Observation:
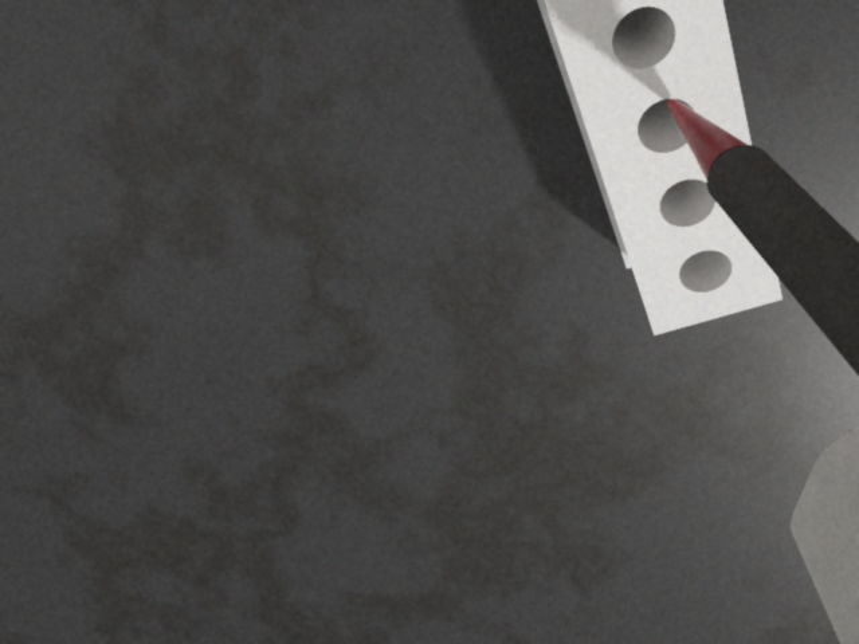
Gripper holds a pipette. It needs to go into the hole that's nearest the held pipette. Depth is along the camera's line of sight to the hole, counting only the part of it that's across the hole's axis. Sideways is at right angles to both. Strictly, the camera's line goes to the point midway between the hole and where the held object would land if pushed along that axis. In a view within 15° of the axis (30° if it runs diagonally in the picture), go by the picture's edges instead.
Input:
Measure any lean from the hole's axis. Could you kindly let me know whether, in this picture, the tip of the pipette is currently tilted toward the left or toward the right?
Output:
The tip is tilted toward the left.

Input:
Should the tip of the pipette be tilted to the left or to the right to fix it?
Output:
The tip should be tilted to the right.

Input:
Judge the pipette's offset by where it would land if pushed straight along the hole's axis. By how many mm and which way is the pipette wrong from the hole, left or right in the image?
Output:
1.8 mm right

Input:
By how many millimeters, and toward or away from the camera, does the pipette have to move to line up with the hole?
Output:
3.3 mm away from the camera.
